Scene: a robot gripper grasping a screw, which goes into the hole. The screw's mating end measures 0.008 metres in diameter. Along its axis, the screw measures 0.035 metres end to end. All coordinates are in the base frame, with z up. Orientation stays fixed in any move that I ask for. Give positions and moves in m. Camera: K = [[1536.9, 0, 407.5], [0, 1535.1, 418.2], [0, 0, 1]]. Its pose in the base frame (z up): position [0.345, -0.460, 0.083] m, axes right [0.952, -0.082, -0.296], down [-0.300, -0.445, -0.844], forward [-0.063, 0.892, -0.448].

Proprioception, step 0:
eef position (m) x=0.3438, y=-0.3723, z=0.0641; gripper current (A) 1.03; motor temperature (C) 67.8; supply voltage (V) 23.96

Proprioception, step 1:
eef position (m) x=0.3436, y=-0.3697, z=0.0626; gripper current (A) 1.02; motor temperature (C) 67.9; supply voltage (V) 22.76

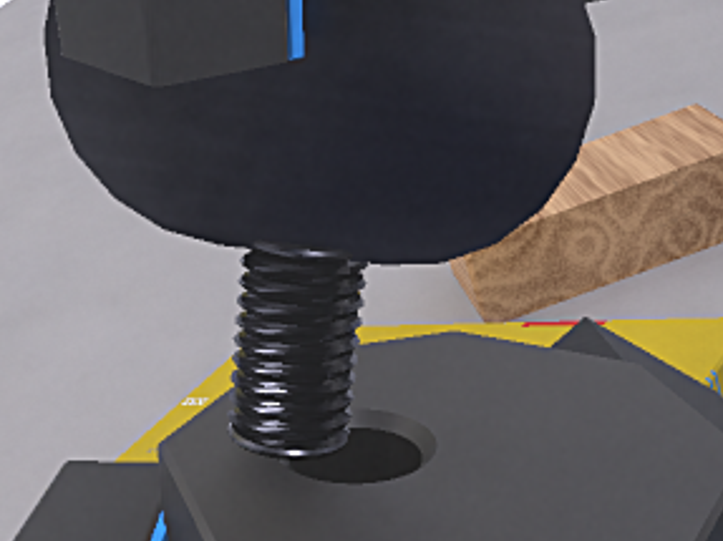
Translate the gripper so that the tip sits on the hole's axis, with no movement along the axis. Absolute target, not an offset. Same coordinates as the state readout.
x=0.3478, y=-0.3687, z=0.0613

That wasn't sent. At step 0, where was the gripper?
x=0.3438, y=-0.3723, z=0.0641

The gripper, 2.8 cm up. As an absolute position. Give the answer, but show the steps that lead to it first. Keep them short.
Now at x=0.3436, y=-0.3697, z=0.0626
Move by x=0.0000, y=0.0000, z=0.0280
x: 0.3436 + 0.0000 = 0.3436
y: -0.3697 + 0.0000 = -0.3697
z: 0.0626 + 0.0280 = 0.0906
Final answer: x=0.3436, y=-0.3697, z=0.0906
